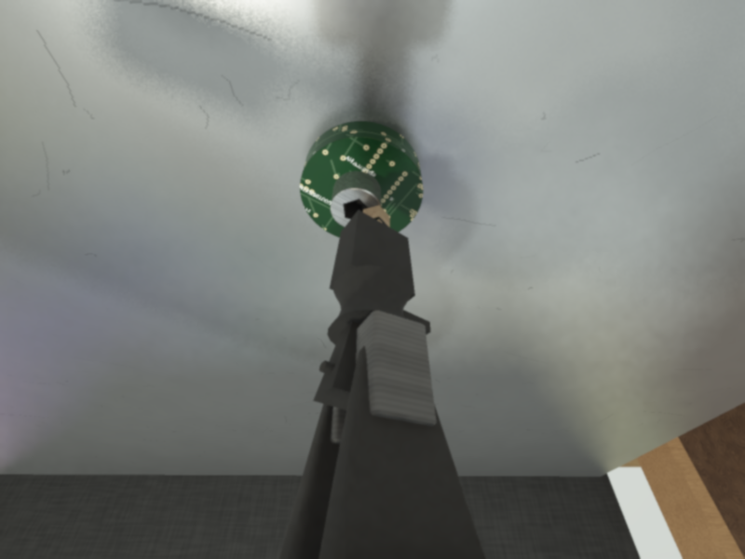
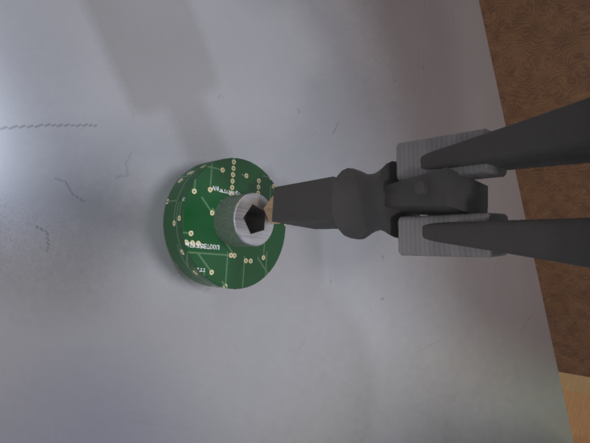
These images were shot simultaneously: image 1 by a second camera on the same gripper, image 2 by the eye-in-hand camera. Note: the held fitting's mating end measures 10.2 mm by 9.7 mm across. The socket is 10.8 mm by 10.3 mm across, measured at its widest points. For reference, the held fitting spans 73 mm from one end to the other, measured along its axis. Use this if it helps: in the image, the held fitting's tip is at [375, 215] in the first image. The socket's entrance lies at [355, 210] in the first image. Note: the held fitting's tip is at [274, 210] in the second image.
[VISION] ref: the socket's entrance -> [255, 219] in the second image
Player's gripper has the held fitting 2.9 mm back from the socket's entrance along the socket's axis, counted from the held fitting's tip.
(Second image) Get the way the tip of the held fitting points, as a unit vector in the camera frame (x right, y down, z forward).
[-0.71, 0.04, 0.70]
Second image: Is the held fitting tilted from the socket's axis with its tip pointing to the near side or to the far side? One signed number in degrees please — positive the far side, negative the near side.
1
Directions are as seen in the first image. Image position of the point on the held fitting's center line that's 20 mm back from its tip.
[374, 252]
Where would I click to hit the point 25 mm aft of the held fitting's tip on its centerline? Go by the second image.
[325, 206]
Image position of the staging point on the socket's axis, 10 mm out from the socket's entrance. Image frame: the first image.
[354, 227]
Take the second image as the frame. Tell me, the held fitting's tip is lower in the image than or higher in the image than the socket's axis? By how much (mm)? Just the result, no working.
2.8 mm higher
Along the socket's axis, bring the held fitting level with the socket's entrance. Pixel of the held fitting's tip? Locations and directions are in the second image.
[268, 211]
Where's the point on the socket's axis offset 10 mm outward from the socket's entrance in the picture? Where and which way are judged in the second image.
[274, 218]
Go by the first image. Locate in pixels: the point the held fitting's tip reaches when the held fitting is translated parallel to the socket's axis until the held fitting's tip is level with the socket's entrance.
[375, 211]
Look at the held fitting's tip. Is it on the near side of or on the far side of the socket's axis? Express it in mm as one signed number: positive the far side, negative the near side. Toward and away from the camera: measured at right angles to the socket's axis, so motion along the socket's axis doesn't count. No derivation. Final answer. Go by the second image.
6.9
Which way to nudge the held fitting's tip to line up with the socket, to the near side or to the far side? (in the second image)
near side
